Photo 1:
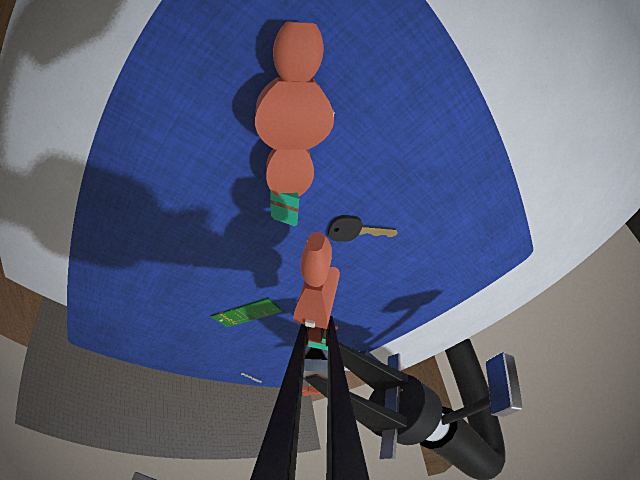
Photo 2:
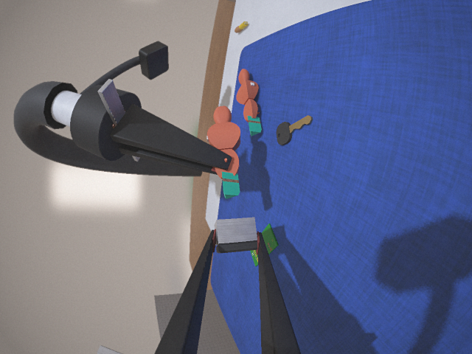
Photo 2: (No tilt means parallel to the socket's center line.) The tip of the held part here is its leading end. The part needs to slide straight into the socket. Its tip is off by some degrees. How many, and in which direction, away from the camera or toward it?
2.4 degrees, toward the camera.
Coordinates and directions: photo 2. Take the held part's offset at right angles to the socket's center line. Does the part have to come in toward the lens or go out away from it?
out
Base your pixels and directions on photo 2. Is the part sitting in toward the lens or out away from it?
in
